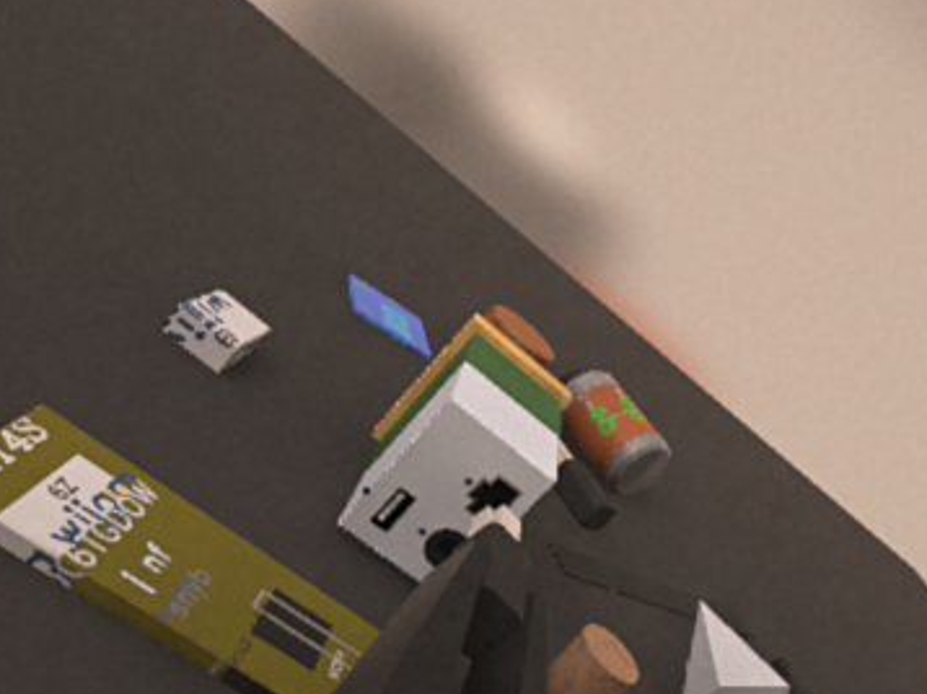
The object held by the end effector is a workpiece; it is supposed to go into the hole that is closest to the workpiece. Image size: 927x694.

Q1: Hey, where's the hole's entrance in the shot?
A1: (494, 500)
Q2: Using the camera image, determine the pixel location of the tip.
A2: (495, 526)
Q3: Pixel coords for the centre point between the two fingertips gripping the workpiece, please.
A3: (487, 584)
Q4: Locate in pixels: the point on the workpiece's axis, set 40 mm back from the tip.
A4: (480, 612)
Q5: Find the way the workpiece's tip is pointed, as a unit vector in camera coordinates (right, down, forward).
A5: [-0.07, -0.32, 0.95]
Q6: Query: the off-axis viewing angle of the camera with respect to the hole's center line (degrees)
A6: 26 degrees
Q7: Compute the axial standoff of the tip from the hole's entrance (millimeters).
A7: 8 mm
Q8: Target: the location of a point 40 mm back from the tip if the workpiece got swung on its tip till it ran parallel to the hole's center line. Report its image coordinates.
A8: (480, 612)
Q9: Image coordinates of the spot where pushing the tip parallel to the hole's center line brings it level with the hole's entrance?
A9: (497, 512)
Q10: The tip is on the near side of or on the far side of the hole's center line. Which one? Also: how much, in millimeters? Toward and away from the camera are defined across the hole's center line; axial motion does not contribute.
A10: Far side, 3 mm
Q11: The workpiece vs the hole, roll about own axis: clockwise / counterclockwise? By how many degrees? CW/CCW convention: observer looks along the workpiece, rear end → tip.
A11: Clockwise, 9 degrees
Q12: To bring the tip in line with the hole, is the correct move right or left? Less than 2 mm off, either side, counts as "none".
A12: none
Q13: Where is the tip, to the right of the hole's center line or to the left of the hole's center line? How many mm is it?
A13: Right, 1 mm
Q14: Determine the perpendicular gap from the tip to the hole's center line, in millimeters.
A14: 4 mm
